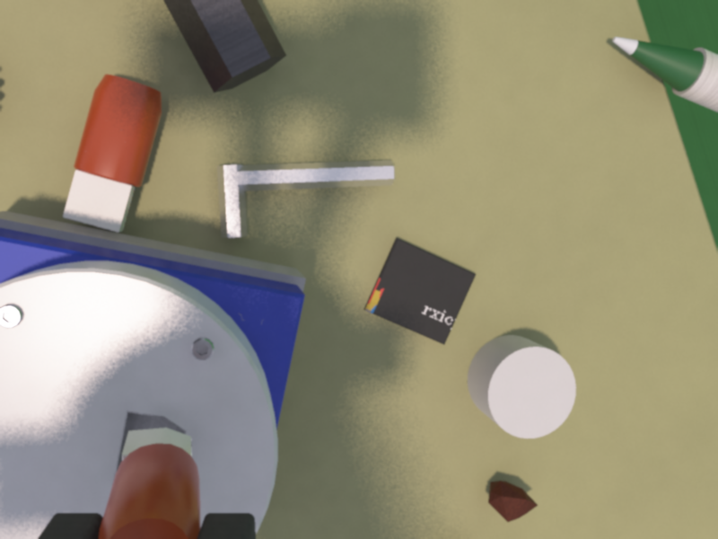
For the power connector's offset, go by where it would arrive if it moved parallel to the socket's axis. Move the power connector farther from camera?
Yes
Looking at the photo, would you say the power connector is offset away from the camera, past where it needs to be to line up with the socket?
No
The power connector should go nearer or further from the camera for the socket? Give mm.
Further, 1.1 mm.
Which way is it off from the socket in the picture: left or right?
Right
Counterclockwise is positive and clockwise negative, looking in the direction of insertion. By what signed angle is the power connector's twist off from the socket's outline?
+13°
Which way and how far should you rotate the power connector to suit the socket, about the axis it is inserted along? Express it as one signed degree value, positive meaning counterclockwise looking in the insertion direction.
-13°
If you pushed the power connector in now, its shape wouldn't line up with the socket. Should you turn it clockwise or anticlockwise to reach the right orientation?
Turn it clockwise.
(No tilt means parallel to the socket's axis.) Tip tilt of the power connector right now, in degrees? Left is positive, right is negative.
+3°
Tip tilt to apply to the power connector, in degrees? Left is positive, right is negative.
-3°
